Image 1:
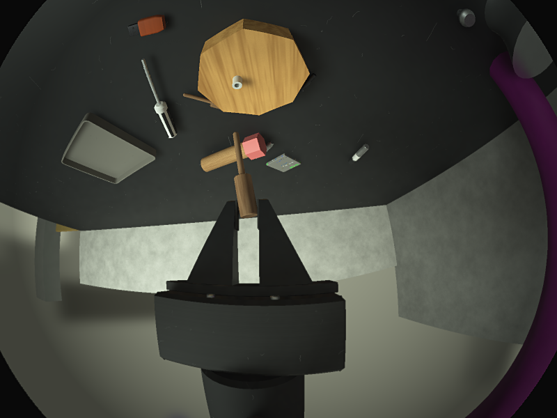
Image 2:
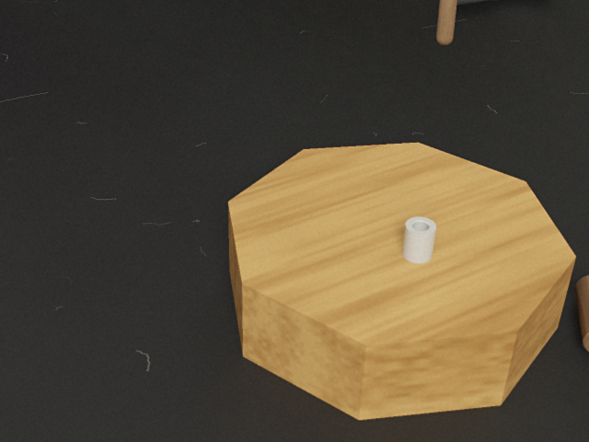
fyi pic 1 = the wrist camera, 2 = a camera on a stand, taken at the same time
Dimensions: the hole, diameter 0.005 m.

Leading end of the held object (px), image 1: (235, 132)
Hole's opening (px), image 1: (237, 85)
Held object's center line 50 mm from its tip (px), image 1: (245, 193)
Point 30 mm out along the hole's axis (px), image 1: (236, 106)
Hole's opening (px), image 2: (420, 225)
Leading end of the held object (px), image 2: (443, 45)
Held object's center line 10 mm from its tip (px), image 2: (447, 7)
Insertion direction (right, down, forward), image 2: [-0.02, 0.81, 0.58]
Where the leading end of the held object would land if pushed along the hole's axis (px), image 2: (420, 226)
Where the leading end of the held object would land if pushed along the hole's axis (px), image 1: (236, 85)
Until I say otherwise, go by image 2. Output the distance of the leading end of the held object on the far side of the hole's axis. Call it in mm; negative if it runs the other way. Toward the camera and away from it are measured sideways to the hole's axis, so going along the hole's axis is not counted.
-0.8
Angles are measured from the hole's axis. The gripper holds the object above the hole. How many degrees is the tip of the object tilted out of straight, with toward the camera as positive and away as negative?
+6.6°
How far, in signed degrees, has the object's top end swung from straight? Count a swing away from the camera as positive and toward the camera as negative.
+6.6°
